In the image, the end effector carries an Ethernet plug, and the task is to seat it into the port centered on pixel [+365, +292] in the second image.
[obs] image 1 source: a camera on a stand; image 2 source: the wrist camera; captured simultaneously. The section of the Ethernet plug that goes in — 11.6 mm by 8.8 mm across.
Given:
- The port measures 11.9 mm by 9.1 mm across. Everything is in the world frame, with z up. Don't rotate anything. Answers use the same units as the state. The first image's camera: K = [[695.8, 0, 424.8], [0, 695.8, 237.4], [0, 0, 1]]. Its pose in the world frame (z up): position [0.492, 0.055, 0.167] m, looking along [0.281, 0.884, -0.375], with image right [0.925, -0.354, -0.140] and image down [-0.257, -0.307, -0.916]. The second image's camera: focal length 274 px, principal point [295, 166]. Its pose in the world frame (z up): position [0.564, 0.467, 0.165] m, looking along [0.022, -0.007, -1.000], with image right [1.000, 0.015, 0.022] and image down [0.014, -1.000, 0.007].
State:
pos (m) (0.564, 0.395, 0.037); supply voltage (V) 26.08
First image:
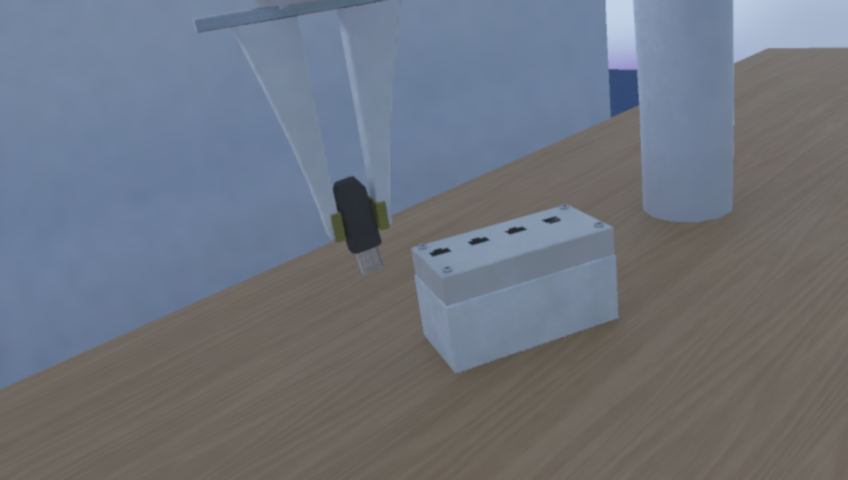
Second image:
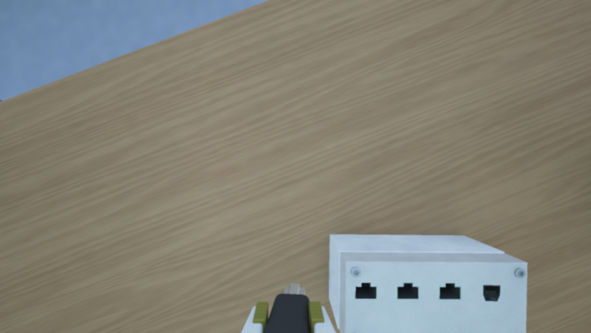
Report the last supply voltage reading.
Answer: 26.08 V
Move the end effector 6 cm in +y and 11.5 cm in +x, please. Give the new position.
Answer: (0.679, 0.455, 0.037)
